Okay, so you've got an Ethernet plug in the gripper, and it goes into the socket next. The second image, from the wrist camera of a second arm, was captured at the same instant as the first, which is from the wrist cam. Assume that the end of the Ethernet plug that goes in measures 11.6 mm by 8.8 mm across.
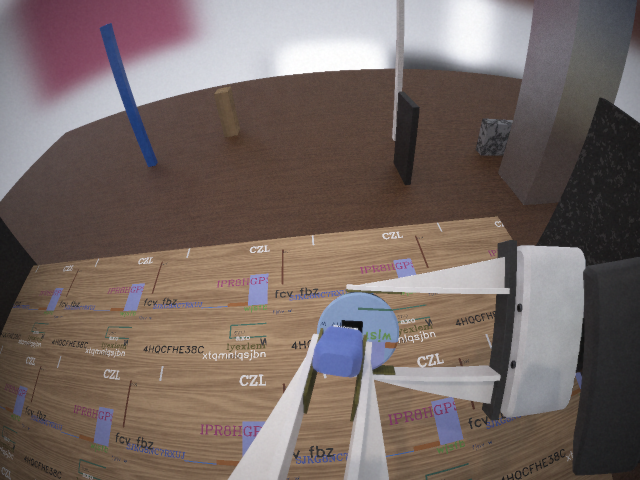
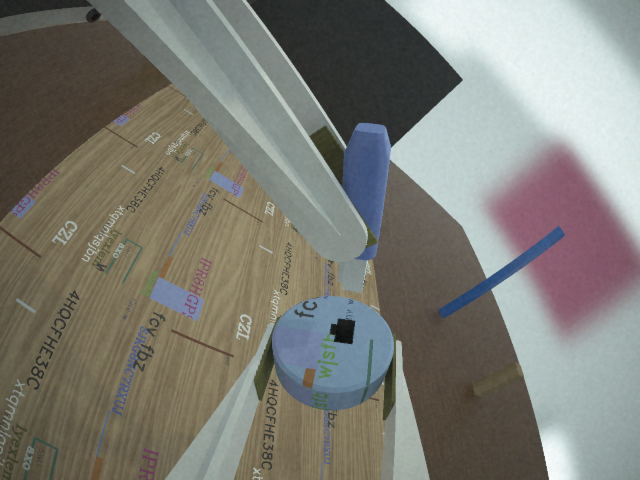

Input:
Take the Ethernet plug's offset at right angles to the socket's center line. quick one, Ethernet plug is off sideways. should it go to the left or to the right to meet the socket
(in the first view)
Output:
to the right

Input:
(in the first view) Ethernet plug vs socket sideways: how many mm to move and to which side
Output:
2.4 mm, right

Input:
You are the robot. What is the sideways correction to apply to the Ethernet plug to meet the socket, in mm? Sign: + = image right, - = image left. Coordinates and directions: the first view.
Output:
+2.4 mm

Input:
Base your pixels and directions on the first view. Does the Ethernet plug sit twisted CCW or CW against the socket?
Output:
It sits twisted 5° CW.

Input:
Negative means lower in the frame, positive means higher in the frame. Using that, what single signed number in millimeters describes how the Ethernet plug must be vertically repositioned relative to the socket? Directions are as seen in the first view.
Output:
-1.0 mm

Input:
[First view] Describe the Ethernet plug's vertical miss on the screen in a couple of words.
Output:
Too far up
